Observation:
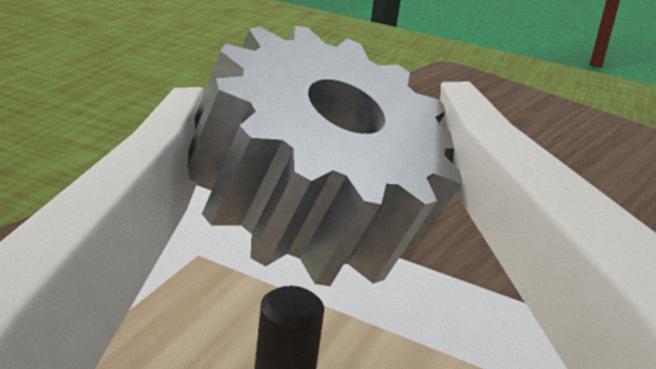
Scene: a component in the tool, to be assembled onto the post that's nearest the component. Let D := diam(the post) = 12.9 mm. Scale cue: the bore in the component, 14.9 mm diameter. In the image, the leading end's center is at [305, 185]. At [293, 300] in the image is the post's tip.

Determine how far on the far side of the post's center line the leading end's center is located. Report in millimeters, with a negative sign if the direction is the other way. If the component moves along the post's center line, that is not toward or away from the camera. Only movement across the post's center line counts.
+3.1
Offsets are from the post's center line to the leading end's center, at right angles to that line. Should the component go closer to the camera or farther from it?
Closer
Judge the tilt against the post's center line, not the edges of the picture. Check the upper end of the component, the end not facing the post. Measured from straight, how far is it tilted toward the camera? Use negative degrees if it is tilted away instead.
11.4°
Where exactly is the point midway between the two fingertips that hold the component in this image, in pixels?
[323, 120]
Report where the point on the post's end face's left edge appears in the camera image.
[267, 297]
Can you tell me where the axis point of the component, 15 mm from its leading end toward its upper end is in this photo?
[335, 127]
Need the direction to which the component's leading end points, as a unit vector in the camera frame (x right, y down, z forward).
[-0.39, 0.75, 0.53]
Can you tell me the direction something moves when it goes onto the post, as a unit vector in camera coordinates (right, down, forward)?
[-0.12, 0.91, 0.39]
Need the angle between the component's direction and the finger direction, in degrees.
73.4
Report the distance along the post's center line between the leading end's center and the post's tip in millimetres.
24.4 mm
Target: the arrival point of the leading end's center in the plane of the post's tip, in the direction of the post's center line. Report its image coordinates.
[292, 291]
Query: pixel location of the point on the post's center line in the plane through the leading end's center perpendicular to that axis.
[306, 193]
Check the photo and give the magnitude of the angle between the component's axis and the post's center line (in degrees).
20.1
